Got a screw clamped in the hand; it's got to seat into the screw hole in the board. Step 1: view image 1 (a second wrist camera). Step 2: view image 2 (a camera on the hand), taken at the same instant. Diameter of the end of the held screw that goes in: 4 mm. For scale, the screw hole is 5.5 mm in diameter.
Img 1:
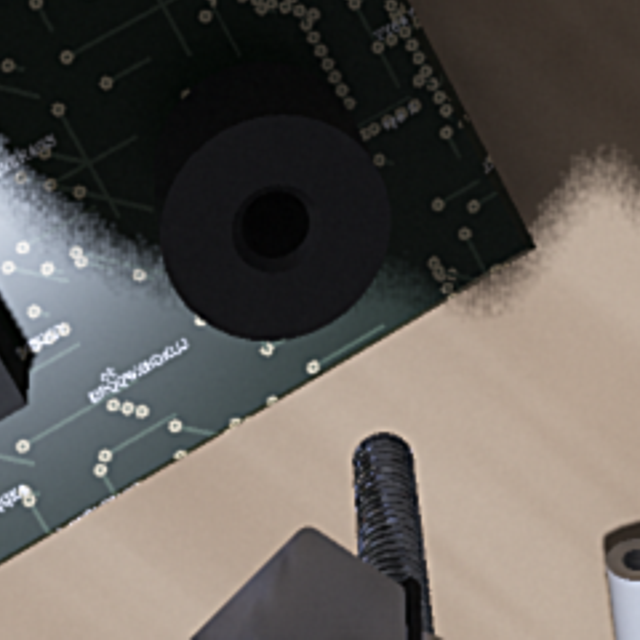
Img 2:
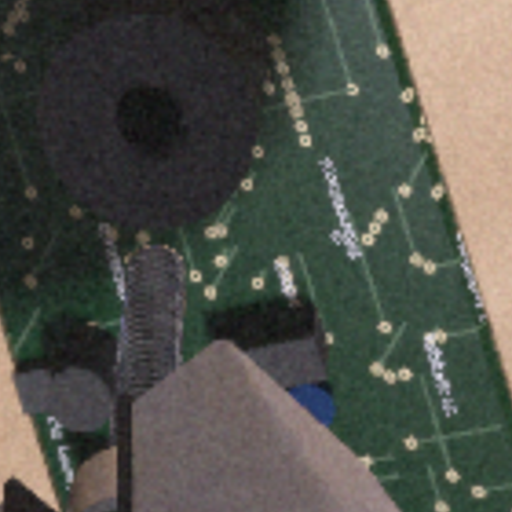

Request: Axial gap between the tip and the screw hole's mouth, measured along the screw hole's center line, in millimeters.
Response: 27 mm
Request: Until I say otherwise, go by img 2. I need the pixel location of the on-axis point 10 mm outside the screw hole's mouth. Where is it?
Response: [126, 181]
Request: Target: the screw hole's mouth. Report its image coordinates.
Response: [145, 122]
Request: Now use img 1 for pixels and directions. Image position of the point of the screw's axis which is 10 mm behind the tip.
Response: [393, 574]
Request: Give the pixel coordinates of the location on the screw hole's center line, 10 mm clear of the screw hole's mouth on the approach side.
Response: [292, 284]
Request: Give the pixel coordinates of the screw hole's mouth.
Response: [276, 228]
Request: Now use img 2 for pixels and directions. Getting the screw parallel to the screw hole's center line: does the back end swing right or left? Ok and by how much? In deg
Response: 7.1° left
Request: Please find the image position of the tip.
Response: [156, 269]
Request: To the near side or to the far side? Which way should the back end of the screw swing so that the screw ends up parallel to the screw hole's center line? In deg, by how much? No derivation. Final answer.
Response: 6.3° to the near side
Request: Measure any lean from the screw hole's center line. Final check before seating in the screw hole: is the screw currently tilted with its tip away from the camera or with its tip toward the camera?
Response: It is tilted with its tip 6.3° toward the camera.
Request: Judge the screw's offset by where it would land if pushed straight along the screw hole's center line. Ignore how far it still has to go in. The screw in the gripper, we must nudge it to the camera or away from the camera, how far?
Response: Away from the camera, 4 mm.
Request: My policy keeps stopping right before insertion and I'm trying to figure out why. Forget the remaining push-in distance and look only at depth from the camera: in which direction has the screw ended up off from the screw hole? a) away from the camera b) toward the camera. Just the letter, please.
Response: b
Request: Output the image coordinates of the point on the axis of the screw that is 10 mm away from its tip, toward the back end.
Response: [147, 385]
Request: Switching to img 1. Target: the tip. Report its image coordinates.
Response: [382, 458]
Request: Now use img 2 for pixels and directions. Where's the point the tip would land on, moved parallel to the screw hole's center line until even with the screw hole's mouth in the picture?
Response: [201, 91]
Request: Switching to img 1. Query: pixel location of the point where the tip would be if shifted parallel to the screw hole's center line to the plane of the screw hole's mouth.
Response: [323, 275]
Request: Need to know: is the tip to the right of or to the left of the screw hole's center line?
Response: Right
